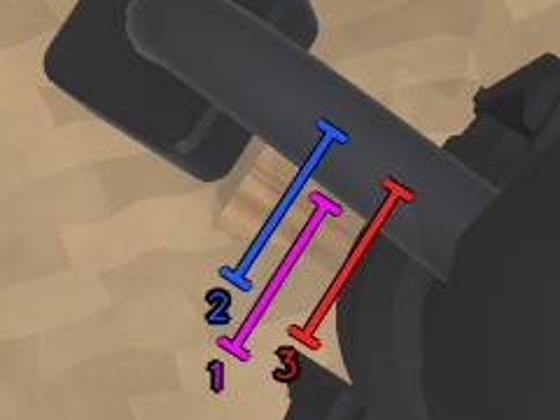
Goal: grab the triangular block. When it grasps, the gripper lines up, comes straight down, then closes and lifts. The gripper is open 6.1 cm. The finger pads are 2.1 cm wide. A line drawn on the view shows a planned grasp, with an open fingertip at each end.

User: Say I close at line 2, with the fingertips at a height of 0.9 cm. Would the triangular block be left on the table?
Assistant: No.
